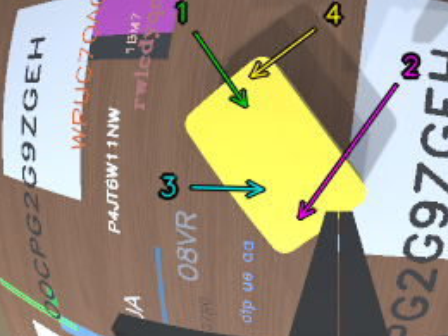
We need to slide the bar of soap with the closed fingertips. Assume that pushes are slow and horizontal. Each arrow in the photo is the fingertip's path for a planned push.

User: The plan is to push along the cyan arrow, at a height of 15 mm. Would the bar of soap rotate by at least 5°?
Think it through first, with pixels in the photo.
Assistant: The push goes from [191, 187] to [262, 189].
In the photo, it goes mostly right.
The center of mass is at [276, 155].
The push's line passes below the center of mass.
Pushing right, below the center of mass, turns it counterclockwise.
Answer: Yes
